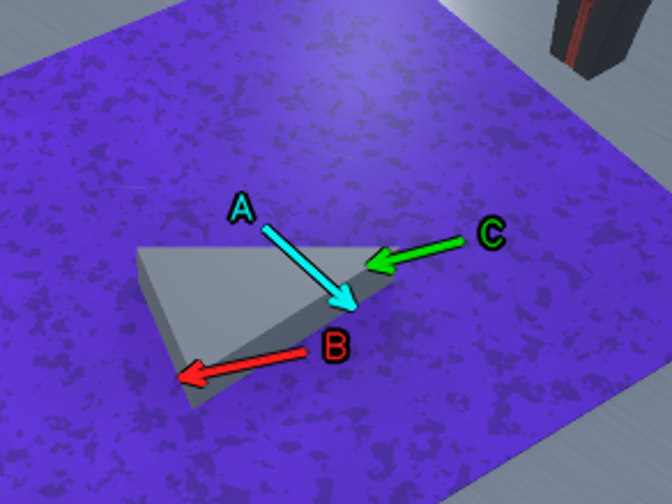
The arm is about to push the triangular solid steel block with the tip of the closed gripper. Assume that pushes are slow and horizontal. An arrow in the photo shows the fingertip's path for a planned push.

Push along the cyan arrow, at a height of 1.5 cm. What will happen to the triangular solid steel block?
It slides, and turns clockwise by about 35° (seen from above).
